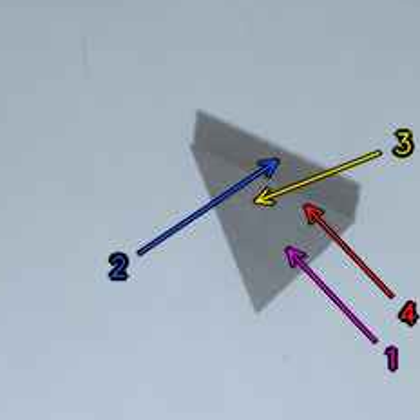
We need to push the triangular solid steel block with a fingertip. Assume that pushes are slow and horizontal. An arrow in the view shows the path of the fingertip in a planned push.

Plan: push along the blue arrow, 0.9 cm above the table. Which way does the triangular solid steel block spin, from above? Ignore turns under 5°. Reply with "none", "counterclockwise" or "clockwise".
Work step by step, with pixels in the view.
The push goes from (139, 253) to (276, 161).
In the view, it goes mostly right.
The center of mass is at (267, 226).
The push's line passes above the center of mass.
Pushing right, above the center of mass, turns it clockwise.
Answer: clockwise
